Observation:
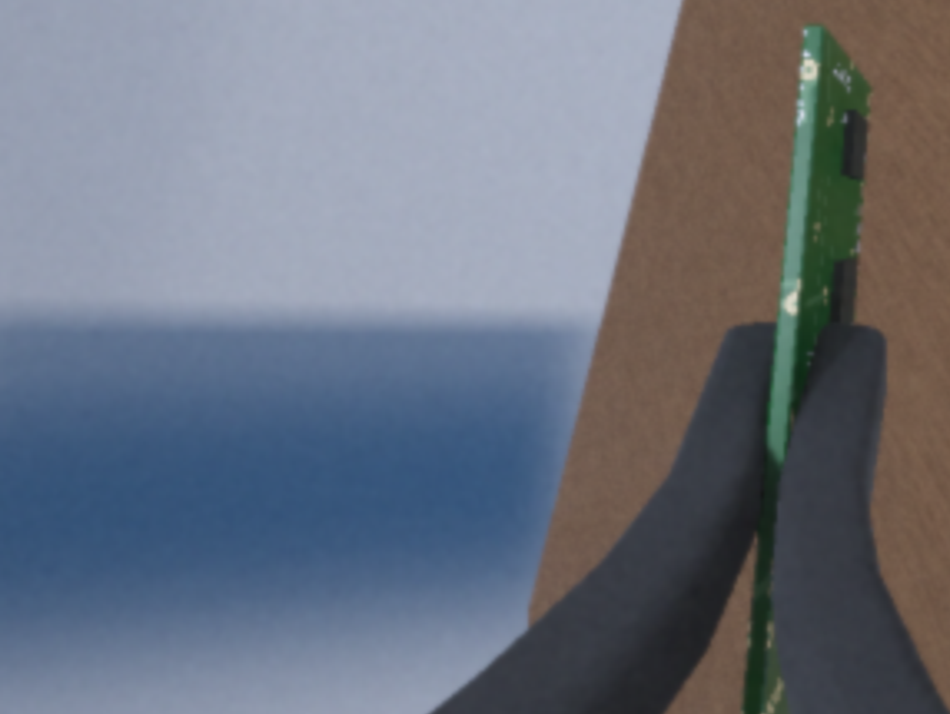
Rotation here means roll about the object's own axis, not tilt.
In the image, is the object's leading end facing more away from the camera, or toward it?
away
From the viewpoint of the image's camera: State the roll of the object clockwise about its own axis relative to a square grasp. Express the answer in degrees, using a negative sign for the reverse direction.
2
